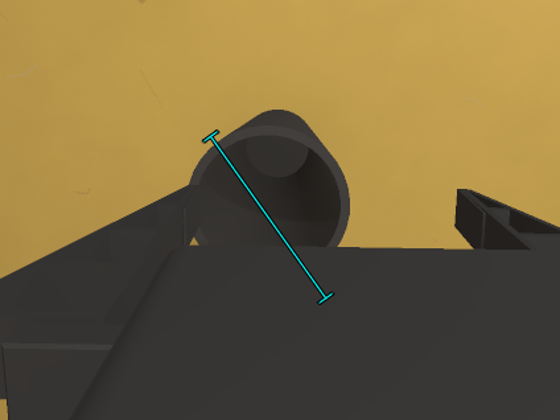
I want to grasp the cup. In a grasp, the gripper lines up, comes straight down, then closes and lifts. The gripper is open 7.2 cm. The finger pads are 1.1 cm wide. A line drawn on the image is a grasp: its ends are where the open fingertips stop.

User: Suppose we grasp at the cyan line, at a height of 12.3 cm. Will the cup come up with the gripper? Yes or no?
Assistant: No
